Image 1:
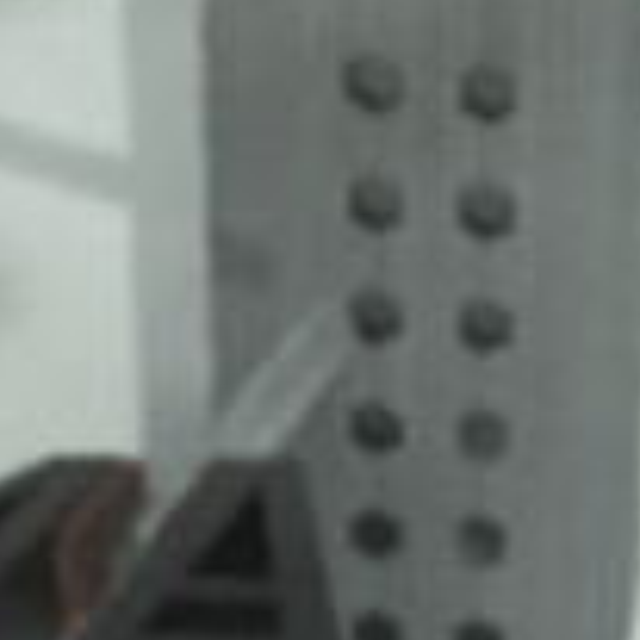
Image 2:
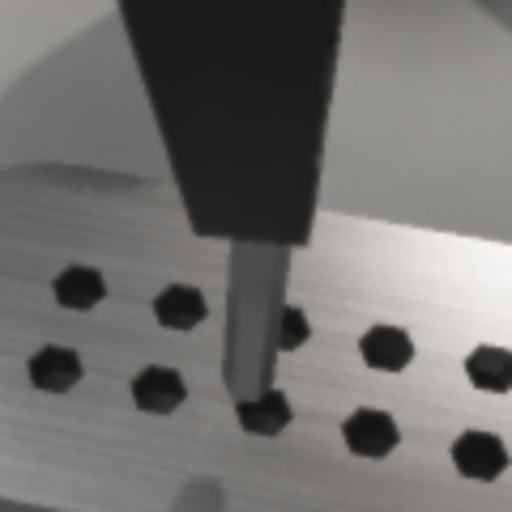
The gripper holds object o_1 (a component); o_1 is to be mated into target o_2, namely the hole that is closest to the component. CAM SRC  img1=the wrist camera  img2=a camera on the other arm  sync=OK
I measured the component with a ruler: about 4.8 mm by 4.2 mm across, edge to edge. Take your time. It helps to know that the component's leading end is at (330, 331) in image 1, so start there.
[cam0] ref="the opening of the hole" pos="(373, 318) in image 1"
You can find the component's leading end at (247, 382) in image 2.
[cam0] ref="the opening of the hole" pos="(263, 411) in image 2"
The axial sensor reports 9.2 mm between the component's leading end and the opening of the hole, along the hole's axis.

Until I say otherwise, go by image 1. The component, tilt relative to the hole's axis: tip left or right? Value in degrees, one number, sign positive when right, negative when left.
3
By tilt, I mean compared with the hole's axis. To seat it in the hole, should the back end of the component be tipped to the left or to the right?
right
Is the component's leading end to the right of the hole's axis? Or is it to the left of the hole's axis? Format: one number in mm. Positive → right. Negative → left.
-2
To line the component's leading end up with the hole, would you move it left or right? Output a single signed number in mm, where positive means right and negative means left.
2
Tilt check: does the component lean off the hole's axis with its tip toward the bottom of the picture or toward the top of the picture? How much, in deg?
0°
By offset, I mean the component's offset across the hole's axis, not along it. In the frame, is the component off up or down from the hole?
up
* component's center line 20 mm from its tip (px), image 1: (266, 409)
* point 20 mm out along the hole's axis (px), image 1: (328, 394)
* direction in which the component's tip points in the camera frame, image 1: [0.05, -0.40, 0.91]
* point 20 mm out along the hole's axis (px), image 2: (278, 308)
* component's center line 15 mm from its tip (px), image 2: (254, 306)
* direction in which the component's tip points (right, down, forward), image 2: [0.03, 0.41, 0.91]
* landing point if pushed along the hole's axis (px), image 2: (242, 425)
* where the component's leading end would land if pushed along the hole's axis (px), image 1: (351, 298)
